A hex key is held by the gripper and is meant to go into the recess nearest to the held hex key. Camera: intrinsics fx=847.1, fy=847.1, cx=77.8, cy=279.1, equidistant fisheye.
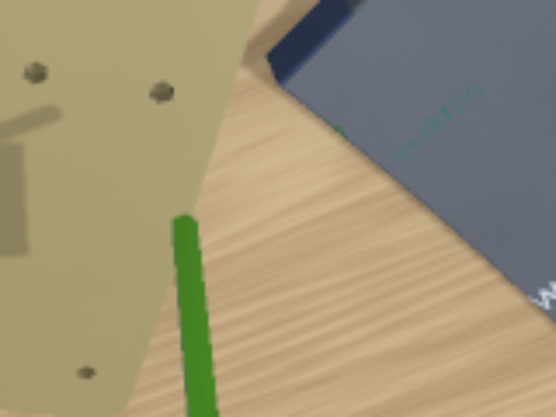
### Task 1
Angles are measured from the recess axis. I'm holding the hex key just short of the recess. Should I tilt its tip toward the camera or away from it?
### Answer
Away from the camera.
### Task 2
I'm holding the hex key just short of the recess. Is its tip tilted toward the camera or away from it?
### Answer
Toward the camera.
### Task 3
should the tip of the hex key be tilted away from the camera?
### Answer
yes
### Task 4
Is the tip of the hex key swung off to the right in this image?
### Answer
Yes.
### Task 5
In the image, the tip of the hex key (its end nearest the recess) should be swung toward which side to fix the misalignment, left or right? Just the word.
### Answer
left
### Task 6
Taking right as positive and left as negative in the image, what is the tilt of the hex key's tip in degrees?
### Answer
2°
